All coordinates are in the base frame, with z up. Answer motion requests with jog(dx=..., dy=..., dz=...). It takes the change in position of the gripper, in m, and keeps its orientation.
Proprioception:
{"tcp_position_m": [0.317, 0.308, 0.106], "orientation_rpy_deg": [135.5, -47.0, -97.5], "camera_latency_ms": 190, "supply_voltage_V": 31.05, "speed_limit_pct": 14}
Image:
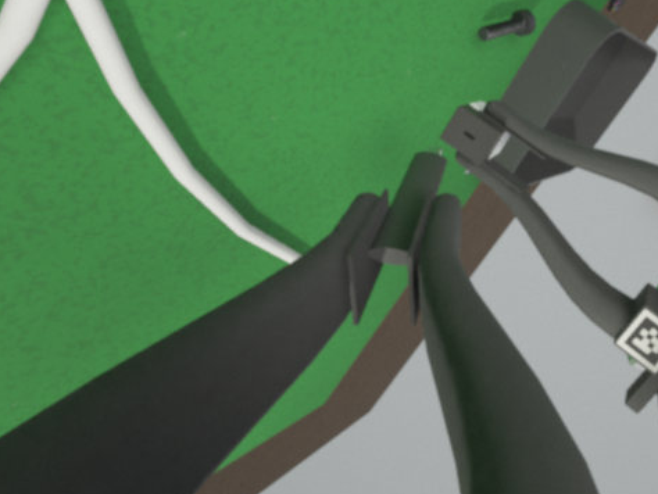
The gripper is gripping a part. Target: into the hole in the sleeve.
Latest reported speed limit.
14%
